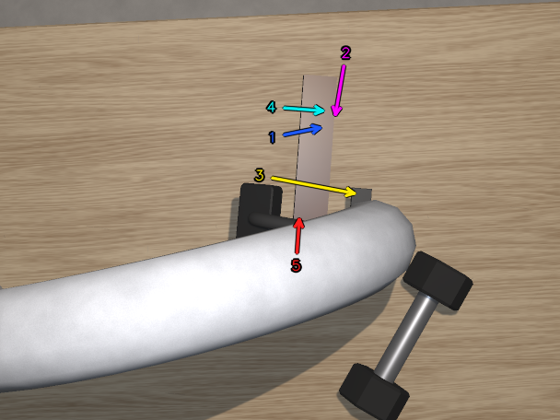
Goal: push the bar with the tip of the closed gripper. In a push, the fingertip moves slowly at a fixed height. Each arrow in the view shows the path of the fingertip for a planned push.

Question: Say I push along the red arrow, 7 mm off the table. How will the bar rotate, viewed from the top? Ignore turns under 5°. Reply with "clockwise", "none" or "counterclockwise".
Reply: none
